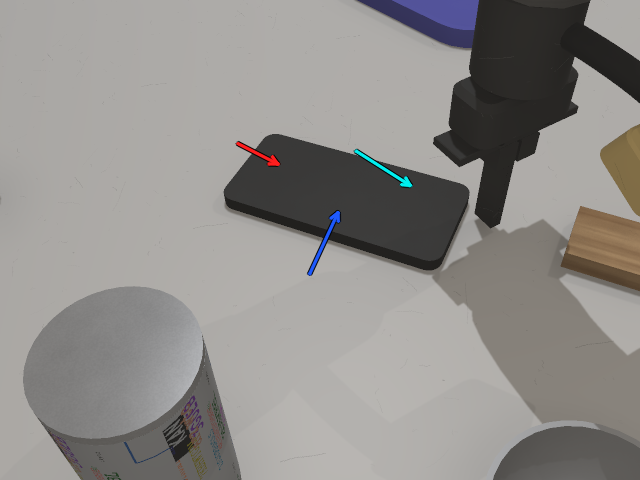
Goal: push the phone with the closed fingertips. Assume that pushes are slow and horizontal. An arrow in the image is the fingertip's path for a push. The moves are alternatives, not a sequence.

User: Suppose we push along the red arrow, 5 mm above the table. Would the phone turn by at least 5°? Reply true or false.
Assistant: false

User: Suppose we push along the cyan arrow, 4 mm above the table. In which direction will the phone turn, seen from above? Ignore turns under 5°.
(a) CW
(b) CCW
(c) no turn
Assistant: a
